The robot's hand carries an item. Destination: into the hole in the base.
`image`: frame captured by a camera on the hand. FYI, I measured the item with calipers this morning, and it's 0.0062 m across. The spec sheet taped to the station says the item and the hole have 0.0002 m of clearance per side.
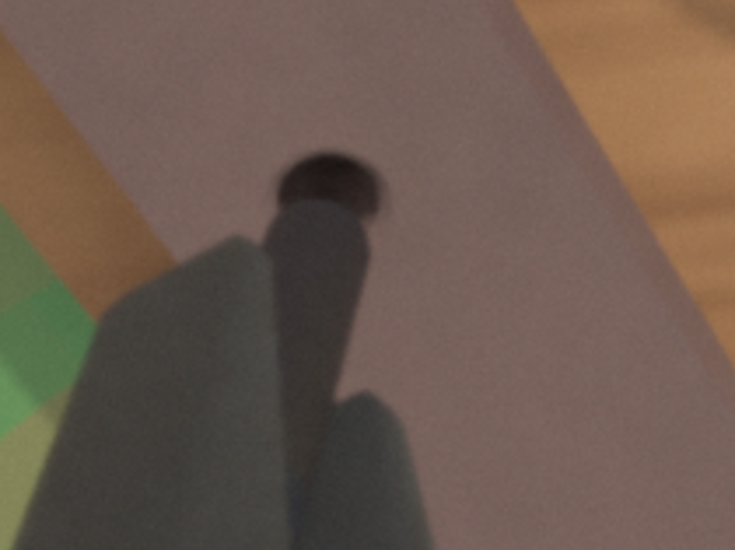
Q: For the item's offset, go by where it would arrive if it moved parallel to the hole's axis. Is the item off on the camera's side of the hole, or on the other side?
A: the camera's side
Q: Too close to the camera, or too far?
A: Too close.
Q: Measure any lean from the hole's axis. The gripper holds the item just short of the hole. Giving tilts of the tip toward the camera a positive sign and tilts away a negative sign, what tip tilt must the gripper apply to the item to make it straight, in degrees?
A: +11°
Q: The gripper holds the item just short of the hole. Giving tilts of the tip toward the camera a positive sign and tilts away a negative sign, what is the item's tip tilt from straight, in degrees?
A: -11°
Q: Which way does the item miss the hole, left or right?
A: left
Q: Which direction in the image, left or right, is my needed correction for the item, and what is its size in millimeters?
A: Right, 0.7 mm
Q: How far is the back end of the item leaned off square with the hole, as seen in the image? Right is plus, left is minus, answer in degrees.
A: -6°
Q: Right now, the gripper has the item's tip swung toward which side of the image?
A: Right
